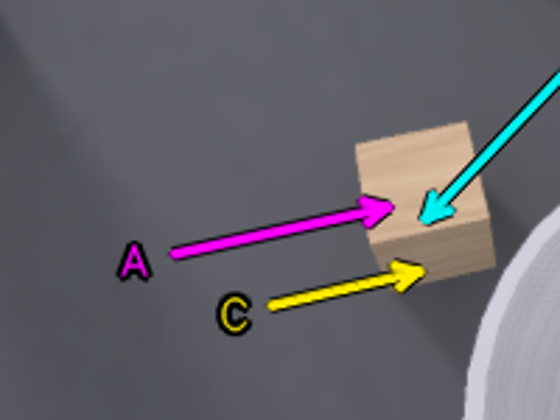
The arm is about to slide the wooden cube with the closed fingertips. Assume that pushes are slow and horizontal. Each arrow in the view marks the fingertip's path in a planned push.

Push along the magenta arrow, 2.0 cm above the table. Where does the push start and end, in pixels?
From [174, 254] to [387, 207]

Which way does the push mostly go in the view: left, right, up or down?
right

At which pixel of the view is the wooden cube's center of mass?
[427, 207]

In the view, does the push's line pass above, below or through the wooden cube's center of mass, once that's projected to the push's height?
Through it

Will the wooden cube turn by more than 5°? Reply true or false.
false
